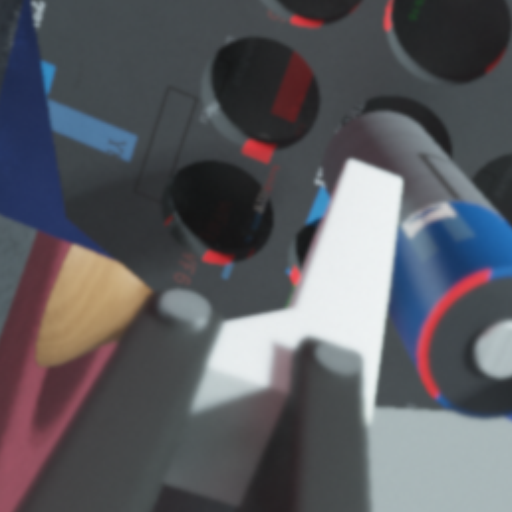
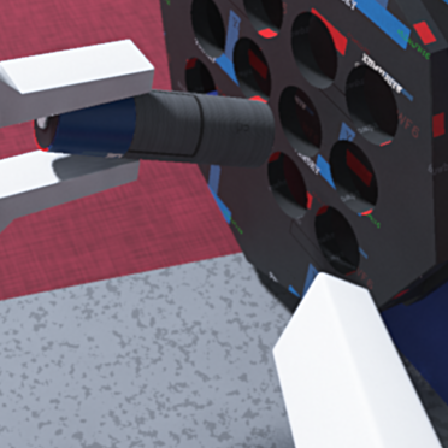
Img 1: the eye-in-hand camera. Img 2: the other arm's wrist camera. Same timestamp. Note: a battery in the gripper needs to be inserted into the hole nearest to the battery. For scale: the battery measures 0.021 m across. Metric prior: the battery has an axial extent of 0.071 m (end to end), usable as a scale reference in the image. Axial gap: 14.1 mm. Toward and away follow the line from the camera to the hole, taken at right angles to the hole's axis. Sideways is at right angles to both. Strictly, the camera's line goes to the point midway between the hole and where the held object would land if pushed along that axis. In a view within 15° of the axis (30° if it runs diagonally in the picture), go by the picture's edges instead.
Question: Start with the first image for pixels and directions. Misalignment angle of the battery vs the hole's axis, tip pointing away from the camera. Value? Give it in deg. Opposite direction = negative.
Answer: +10.9
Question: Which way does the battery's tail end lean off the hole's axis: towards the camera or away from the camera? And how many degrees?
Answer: 10.9° towards
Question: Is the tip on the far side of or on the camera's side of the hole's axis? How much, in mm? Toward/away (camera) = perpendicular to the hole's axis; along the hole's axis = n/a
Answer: 2.2 mm to the camera's side
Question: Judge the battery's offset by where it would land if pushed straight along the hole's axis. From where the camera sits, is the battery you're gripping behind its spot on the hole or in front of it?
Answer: In front
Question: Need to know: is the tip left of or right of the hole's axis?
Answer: left
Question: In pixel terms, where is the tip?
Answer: [378, 166]
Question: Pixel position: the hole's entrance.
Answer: [393, 151]
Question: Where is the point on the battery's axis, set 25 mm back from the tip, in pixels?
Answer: [412, 215]
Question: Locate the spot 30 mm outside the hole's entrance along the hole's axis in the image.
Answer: [369, 217]
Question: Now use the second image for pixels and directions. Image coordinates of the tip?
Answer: [257, 134]
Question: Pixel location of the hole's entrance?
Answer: [299, 121]
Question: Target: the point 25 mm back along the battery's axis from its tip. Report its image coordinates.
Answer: [185, 127]
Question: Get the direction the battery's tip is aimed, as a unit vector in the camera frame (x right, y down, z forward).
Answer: [0.91, 0.06, 0.42]
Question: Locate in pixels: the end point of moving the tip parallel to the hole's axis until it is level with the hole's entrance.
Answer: [294, 121]
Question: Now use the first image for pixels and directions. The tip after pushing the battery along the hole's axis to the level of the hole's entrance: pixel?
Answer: [389, 139]
